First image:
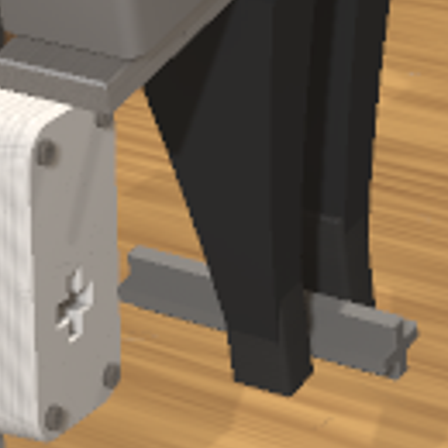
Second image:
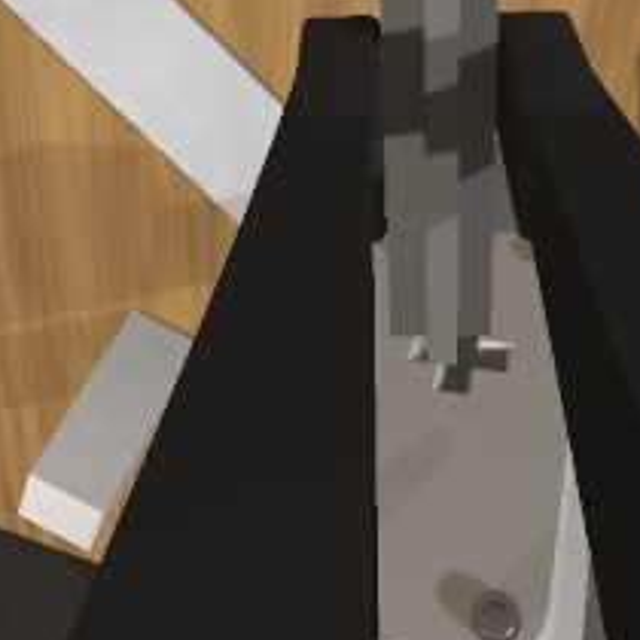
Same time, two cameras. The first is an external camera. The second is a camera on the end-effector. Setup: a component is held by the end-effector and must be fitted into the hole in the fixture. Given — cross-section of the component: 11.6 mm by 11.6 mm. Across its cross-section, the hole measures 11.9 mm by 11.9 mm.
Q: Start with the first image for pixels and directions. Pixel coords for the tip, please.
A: x=134, y=275
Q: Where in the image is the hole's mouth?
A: x=75, y=305
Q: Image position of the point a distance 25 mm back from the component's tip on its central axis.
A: x=259, y=310
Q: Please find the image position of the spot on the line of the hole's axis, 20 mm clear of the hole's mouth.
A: x=177, y=323
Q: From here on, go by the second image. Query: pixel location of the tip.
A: x=439, y=328
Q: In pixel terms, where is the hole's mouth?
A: x=460, y=351
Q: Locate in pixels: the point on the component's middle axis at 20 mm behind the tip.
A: x=438, y=187
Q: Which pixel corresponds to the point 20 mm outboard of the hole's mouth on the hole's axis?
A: x=442, y=230
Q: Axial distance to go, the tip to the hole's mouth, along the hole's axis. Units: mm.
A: 12.1 mm
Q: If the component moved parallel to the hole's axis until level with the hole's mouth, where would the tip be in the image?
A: x=450, y=402
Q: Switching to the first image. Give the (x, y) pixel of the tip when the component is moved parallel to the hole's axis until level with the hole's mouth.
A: x=72, y=265
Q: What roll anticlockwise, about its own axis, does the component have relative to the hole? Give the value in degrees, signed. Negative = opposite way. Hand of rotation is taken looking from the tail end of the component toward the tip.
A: +16
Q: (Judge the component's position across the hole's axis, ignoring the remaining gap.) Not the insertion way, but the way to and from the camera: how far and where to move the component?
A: 3.6 mm farther from the camera
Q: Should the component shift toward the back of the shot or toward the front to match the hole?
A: Toward the back
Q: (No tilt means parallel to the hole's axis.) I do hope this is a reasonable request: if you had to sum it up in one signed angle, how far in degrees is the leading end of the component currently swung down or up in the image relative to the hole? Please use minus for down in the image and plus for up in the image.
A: +5°
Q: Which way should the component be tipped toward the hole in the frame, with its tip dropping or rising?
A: dropping
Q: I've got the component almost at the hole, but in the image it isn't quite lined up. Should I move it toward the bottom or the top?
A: bottom
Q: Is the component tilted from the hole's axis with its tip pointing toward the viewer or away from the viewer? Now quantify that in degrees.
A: 4° away
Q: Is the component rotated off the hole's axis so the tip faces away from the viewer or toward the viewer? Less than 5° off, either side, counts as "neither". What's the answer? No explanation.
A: neither
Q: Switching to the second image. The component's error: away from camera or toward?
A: Toward the camera.
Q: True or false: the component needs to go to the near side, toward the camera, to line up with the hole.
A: False
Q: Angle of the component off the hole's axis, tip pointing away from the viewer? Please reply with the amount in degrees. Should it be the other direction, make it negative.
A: -2
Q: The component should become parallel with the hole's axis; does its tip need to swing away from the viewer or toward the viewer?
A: away
